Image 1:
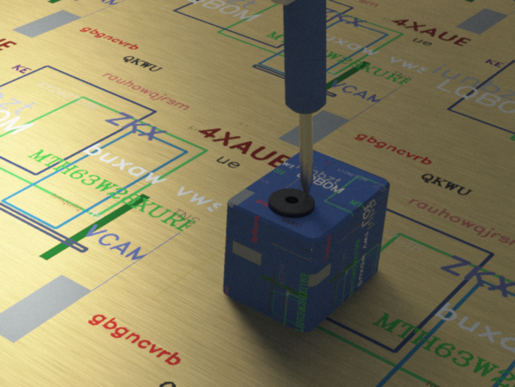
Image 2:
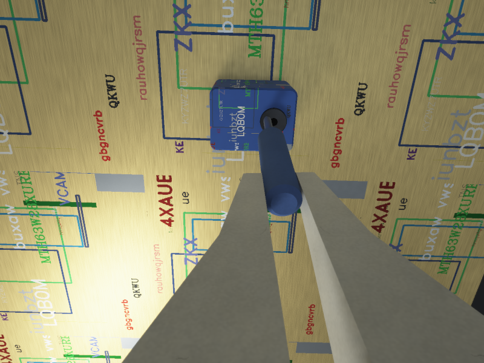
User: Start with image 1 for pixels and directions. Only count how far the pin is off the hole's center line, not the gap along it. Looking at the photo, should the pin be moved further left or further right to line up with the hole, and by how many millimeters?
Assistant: Further left, 4.7 mm
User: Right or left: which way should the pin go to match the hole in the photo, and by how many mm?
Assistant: Left, 4.7 mm
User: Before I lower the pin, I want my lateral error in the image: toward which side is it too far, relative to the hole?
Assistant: The right.
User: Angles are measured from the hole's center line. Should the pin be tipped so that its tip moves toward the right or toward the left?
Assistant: Its tip should move toward the left.
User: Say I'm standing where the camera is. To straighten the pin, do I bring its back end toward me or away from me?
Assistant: Toward
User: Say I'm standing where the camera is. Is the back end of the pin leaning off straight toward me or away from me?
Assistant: Away
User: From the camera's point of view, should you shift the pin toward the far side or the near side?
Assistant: The near side
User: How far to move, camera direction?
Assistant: 2.0 mm toward the camera.
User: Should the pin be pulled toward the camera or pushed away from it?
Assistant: pulled
